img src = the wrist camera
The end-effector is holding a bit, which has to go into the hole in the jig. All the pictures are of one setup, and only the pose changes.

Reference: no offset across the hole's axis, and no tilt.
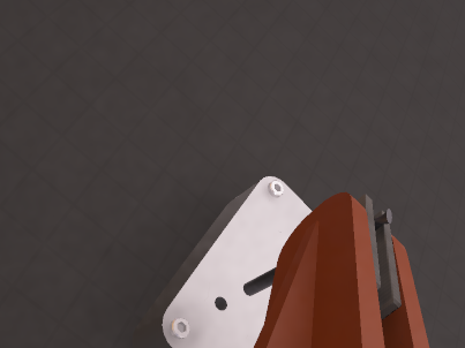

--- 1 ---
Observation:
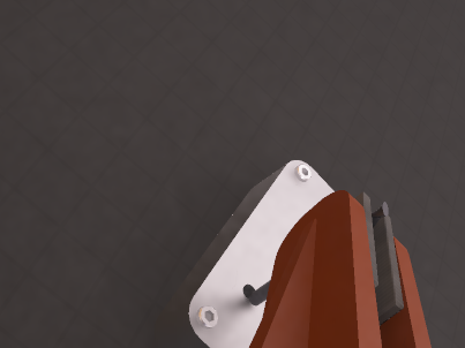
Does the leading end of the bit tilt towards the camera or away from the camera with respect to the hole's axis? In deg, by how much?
Away, 0.3°
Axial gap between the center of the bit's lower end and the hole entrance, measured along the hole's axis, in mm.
0 mm

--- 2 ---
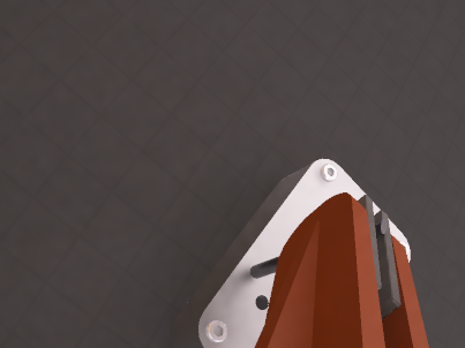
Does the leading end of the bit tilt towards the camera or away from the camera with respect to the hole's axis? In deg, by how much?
Towards, 1.1°
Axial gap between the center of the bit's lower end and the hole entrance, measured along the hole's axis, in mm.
0 mm

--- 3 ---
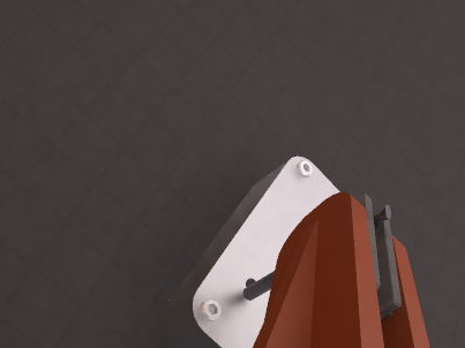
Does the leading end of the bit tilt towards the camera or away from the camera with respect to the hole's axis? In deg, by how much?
Towards, 1.3°
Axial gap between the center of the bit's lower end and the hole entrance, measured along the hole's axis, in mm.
1 mm

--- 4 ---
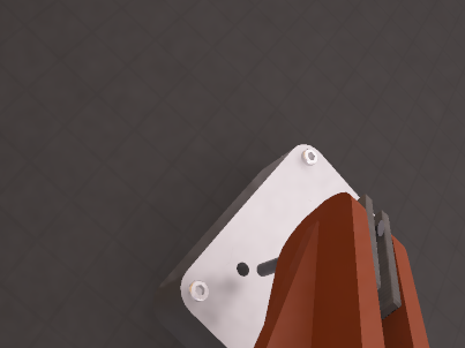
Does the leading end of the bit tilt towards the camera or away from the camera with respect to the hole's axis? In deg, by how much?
Away, 5.8°
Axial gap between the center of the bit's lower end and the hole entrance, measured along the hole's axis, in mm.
6 mm
